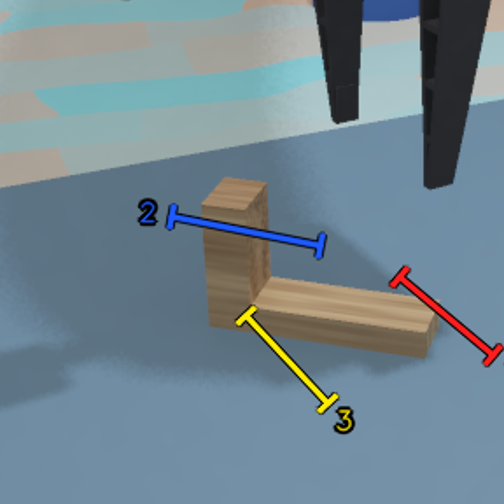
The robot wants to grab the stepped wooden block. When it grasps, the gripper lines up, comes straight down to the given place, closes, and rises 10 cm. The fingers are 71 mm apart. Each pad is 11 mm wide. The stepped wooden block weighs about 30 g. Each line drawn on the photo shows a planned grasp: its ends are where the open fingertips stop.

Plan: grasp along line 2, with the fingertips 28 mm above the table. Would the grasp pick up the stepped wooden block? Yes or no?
No
